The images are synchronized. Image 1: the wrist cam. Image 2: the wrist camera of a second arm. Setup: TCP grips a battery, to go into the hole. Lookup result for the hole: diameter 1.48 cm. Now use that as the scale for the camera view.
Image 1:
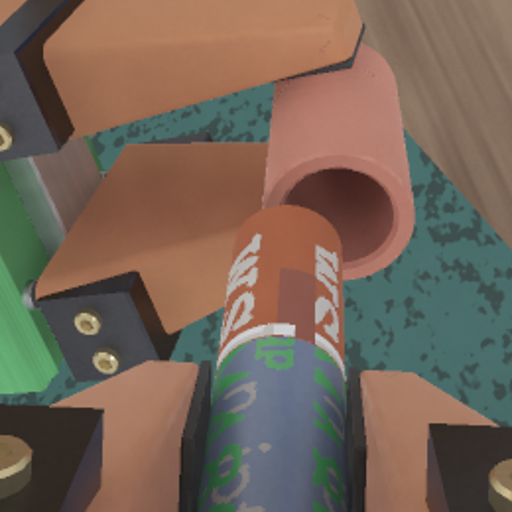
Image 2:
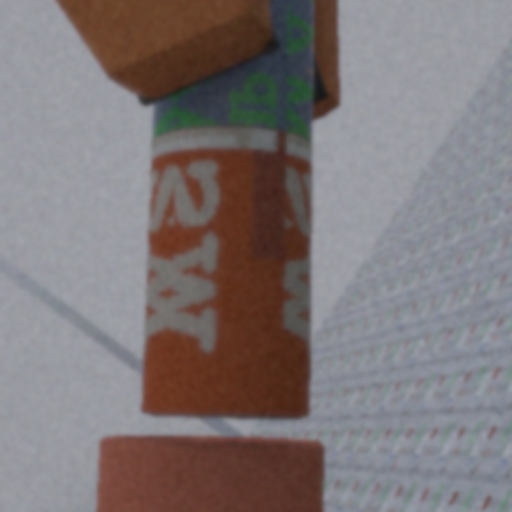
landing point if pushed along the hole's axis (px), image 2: (225, 441)
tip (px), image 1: (287, 249)
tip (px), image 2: (225, 417)
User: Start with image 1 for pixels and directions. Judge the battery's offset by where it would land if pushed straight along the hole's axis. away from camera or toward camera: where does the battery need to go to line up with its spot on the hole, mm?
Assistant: toward camera, 3 mm
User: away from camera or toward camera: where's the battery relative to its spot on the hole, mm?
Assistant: away from camera, 3 mm
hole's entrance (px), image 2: (212, 438)
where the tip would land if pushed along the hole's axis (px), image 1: (288, 240)
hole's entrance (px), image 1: (338, 219)
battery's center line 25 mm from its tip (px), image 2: (232, 130)
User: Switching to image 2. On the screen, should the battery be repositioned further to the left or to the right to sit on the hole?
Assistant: It should be repositioned further to the left.
